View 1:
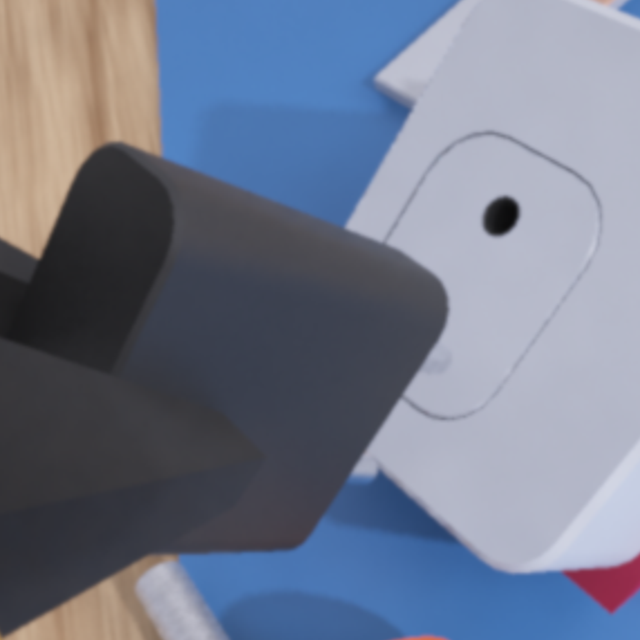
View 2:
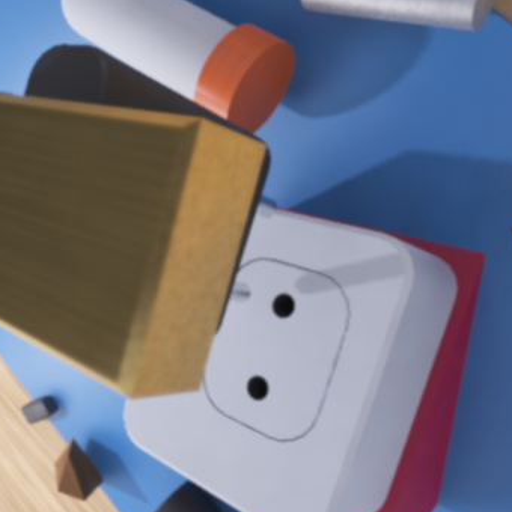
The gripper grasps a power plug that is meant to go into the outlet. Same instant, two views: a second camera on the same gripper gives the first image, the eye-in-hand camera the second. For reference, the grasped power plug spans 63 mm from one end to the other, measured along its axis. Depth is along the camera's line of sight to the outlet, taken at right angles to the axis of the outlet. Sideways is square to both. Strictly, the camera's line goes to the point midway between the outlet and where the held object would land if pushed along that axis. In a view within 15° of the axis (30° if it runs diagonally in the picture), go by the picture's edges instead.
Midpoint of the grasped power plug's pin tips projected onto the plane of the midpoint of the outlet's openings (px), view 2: (267, 254)
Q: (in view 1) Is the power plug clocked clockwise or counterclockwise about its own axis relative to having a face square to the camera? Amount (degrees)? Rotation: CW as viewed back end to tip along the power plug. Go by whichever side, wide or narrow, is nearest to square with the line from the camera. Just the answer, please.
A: Clockwise, 27.0°
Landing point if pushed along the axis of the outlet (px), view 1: (420, 419)
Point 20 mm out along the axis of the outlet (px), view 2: (220, 344)
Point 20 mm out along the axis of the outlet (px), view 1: (384, 247)
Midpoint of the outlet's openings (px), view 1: (460, 278)
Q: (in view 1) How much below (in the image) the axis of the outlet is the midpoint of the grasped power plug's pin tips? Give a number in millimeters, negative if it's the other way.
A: +20.6
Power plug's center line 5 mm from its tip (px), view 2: (244, 247)
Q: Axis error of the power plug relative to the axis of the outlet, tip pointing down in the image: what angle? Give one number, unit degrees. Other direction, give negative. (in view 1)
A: -0.4
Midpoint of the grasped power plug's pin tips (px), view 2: (256, 251)
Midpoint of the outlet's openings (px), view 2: (270, 347)
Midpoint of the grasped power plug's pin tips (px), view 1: (401, 416)
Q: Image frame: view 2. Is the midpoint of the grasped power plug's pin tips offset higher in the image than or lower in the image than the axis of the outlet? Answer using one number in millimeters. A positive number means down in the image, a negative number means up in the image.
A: -20.1
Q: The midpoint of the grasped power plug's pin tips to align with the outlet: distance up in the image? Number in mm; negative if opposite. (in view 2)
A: -20.1
